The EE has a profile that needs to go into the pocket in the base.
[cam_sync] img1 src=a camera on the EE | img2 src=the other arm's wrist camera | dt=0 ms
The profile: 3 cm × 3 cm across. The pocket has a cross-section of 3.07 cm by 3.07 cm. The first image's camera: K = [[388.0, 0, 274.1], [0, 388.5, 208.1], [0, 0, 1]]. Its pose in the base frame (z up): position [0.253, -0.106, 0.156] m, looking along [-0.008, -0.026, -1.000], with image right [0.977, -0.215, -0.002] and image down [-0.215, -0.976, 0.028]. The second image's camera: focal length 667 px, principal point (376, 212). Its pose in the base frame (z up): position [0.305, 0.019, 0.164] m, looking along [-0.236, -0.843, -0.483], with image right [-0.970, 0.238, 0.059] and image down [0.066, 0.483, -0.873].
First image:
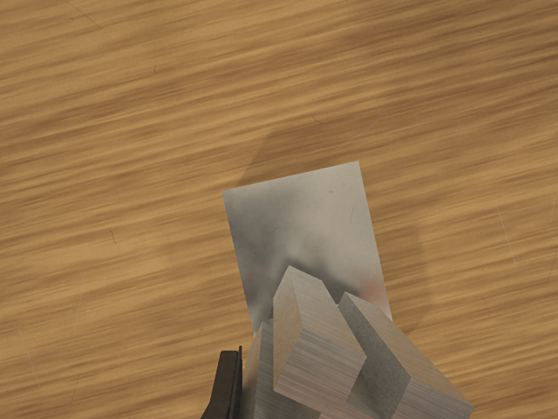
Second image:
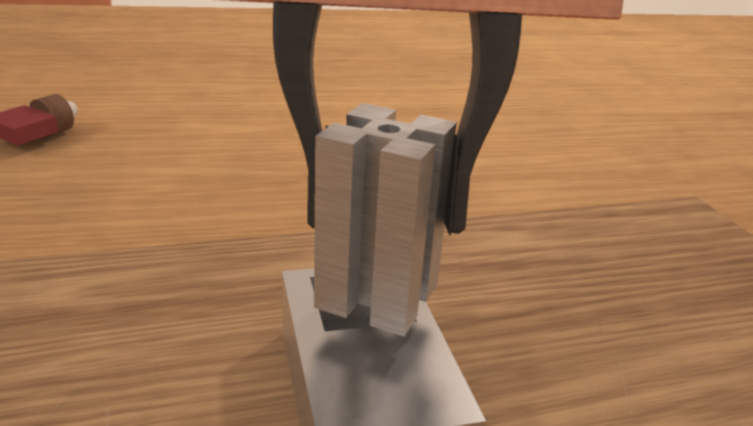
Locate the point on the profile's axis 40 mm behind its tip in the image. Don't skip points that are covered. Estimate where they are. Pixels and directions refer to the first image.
(332, 397)
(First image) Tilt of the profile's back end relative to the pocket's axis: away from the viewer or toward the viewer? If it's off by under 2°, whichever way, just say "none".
none
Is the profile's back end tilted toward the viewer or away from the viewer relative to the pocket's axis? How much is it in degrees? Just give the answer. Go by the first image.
0°
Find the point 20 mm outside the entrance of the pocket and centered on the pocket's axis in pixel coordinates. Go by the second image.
(364, 248)
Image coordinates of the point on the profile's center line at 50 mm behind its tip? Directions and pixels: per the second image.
(387, 151)
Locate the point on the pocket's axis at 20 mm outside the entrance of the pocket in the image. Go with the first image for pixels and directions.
(332, 383)
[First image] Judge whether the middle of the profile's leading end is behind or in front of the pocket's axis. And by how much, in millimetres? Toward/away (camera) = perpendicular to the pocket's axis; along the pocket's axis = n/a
in front, 12 mm
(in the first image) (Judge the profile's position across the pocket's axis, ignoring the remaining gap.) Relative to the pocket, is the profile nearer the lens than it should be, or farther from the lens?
Nearer
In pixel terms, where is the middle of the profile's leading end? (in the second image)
(377, 295)
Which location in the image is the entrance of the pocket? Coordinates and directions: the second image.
(361, 298)
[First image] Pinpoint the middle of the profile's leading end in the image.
(312, 330)
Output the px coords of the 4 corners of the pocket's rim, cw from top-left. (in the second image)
(309, 277), (393, 269), (417, 321), (324, 331)
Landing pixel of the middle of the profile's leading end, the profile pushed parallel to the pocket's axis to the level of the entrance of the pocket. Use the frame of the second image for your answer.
(376, 319)
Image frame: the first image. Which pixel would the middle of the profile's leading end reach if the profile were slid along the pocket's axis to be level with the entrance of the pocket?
(309, 320)
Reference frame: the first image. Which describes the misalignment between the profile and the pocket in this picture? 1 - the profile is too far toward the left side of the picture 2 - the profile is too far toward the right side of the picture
1
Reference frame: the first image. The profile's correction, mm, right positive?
1 mm
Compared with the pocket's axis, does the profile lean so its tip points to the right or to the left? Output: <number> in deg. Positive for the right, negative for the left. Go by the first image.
0
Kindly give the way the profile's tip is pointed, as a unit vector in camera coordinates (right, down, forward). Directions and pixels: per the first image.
[0.00, -0.03, 1.00]
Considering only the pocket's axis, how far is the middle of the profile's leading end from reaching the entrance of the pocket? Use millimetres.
10 mm
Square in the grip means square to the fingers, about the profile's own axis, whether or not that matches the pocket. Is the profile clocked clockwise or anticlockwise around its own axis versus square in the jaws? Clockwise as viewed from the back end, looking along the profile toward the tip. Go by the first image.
clockwise
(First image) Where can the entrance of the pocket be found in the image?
(323, 354)
